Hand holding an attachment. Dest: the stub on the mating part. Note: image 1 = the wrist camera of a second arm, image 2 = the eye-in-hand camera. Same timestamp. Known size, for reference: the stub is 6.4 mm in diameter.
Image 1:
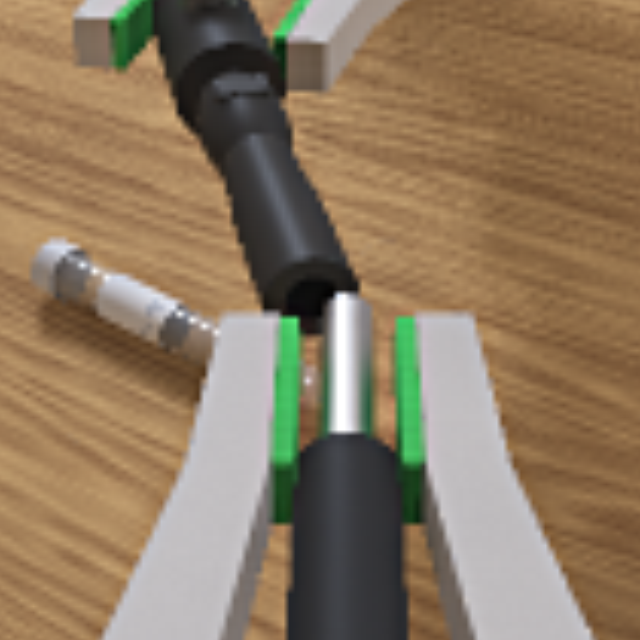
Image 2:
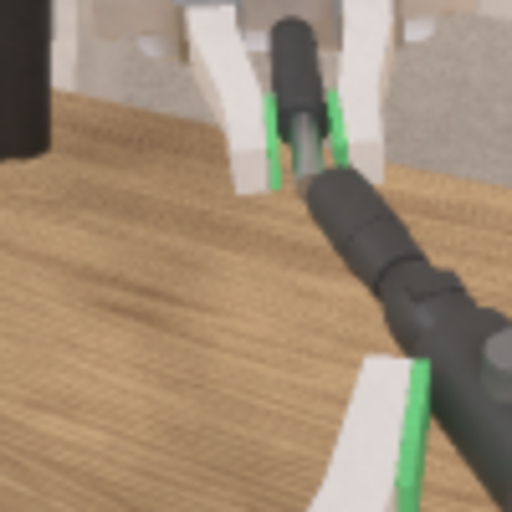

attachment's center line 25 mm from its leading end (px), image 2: (384, 257)
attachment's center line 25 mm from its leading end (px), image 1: (271, 198)
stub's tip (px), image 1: (347, 315)
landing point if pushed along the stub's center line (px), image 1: (310, 315)
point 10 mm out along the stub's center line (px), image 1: (347, 270)

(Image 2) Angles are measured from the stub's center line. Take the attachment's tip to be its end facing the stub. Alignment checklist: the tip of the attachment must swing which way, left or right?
right
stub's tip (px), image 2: (311, 188)
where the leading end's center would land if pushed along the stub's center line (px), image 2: (335, 186)
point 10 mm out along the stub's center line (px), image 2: (315, 213)
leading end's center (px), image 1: (311, 299)
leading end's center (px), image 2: (336, 195)

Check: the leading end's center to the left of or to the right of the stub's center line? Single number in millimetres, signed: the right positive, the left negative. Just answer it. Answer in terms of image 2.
4.5

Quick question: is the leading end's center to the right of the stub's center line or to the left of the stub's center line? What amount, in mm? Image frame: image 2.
right, 4.5 mm

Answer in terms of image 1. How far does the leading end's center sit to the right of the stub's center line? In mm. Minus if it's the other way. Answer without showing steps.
-4.5

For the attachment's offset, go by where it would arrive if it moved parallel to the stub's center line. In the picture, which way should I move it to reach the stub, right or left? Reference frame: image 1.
right

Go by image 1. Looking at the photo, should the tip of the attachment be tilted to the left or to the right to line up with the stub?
To the left.

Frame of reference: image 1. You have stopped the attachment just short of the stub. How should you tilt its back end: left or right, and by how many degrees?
Right, 14.2°
